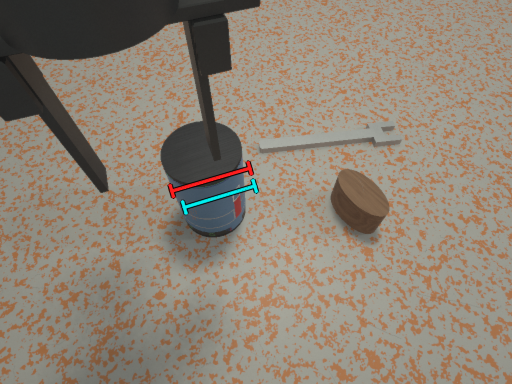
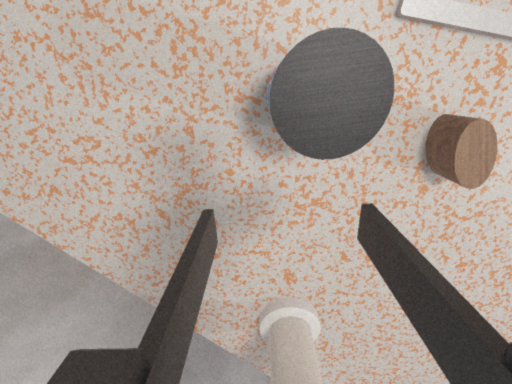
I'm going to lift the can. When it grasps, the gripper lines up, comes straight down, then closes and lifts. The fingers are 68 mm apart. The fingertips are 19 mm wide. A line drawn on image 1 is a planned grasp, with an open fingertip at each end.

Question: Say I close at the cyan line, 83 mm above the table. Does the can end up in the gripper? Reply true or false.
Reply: false
